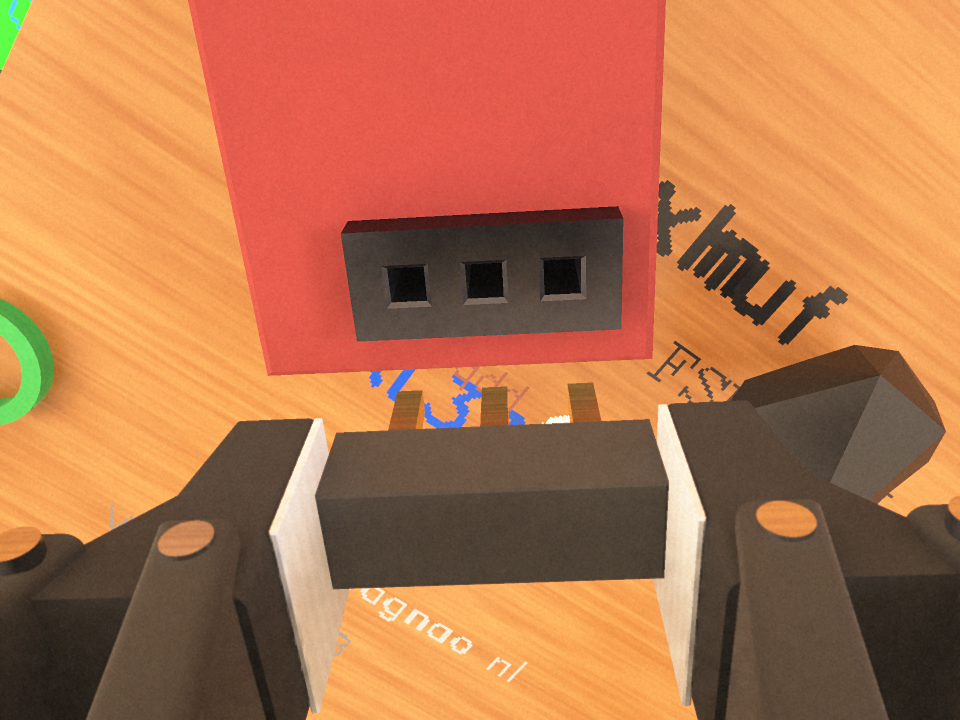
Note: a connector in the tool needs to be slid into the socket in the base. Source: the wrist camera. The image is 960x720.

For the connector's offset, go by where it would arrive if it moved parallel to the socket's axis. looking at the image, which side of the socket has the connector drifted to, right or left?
right

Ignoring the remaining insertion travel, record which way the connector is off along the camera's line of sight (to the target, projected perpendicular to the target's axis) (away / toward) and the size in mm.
Away, 10.9 mm

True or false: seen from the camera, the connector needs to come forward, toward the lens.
True
